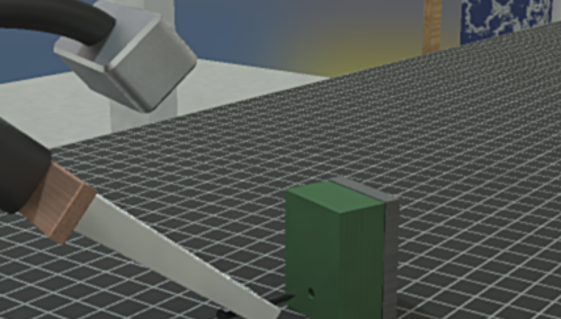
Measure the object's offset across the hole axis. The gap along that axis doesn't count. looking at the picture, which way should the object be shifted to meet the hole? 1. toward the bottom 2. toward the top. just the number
1
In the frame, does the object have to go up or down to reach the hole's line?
It has to go down in the frame.
